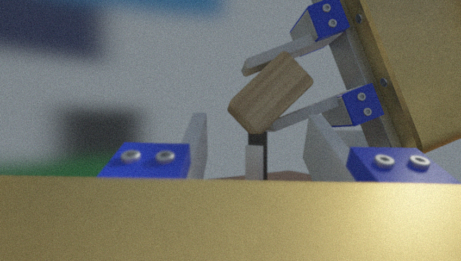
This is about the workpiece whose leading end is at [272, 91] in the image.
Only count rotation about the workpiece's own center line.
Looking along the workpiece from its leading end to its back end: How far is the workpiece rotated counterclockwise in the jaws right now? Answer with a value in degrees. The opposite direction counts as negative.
22
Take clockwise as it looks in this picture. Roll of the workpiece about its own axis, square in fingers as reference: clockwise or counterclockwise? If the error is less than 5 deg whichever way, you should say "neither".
Counterclockwise
